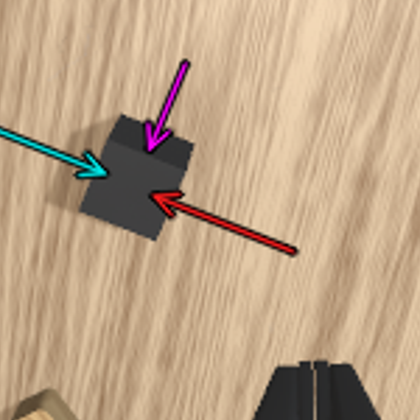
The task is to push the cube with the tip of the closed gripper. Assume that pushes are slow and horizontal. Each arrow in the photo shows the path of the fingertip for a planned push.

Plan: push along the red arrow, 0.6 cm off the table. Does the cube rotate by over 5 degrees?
Yes.
